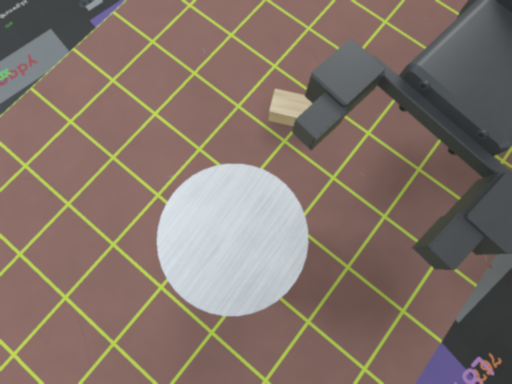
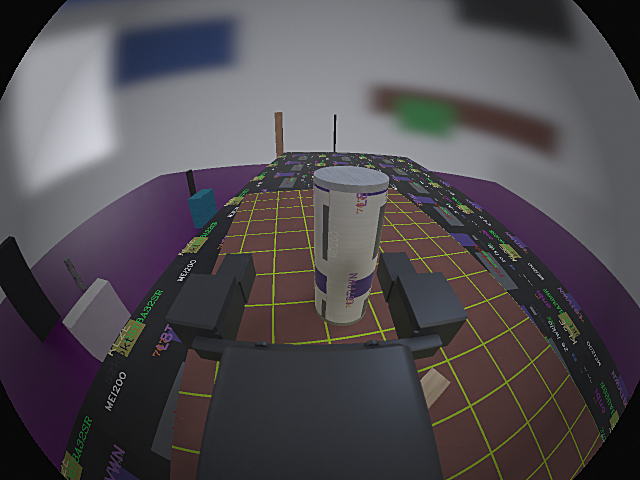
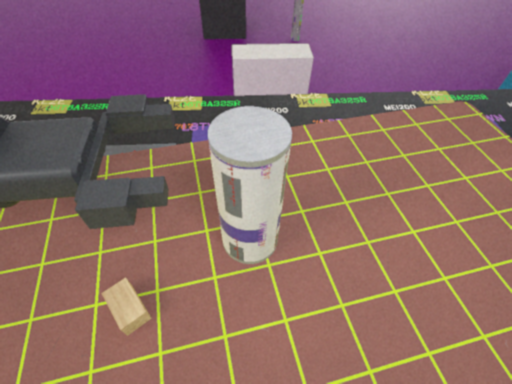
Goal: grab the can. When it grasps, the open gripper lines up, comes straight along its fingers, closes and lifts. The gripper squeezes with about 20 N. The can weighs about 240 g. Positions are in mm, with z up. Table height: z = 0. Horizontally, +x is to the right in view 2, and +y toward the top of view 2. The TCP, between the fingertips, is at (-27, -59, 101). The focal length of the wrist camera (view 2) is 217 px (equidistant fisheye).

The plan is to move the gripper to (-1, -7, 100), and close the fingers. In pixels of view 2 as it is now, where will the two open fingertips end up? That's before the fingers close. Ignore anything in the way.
(307, 221) and (395, 222)

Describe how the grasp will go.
It's held firmly, and lifts cleanly.

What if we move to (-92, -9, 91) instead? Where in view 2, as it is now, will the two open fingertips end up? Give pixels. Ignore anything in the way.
(198, 233) and (275, 232)

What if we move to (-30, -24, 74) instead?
(268, 263) and (358, 263)

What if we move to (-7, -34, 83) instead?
(296, 262) and (393, 261)

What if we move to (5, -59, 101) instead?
(312, 265) and (429, 261)

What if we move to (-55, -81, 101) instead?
(192, 288) and (326, 293)

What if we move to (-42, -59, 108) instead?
(225, 253) and (351, 253)

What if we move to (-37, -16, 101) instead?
(255, 226) and (350, 225)

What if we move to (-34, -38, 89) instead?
(254, 259) and (357, 258)
